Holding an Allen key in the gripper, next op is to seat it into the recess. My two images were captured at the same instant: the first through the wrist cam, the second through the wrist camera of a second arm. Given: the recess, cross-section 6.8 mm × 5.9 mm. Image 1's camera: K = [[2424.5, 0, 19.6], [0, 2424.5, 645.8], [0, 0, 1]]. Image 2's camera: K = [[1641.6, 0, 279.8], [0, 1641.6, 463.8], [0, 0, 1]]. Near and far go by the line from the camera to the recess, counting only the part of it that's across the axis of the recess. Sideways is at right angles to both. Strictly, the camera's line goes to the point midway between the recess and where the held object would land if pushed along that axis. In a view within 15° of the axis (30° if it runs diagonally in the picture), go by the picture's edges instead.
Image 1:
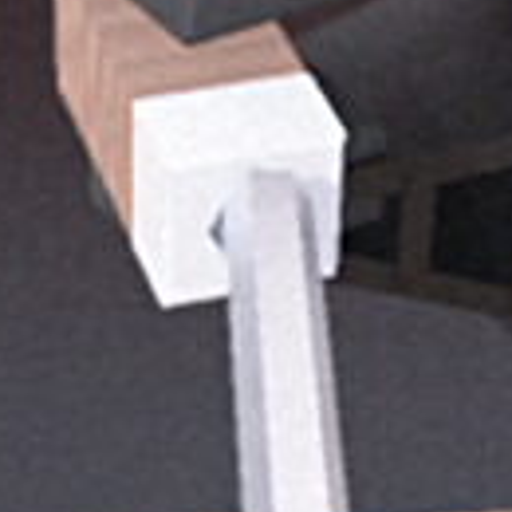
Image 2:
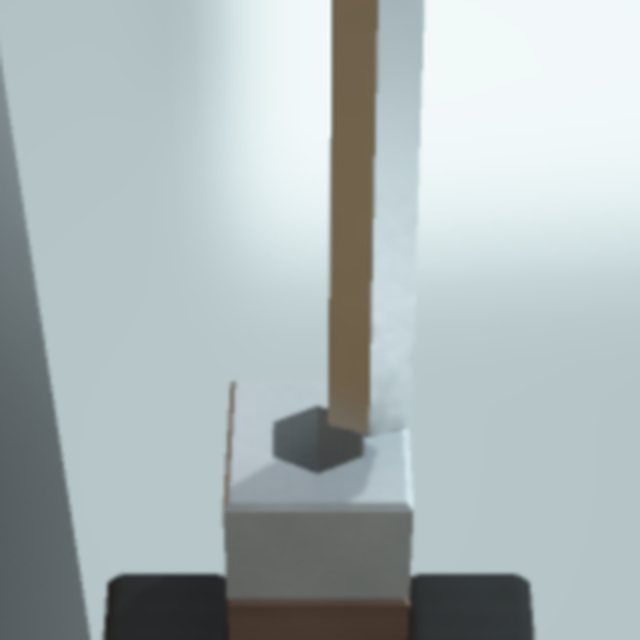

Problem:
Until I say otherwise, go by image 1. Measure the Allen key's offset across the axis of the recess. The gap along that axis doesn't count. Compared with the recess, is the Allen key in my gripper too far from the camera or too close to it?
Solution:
It's too close to the camera.

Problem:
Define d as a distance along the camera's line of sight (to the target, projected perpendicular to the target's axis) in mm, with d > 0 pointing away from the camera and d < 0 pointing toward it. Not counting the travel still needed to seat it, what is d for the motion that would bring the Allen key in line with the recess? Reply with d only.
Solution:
2.8

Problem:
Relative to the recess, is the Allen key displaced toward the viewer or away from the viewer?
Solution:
Toward the viewer

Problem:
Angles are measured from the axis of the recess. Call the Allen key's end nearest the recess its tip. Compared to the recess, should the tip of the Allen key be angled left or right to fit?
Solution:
Left.

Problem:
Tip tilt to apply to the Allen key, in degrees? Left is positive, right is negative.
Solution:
+13°

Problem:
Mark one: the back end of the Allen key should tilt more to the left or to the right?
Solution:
right

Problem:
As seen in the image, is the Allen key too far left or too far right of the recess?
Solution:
Too far right
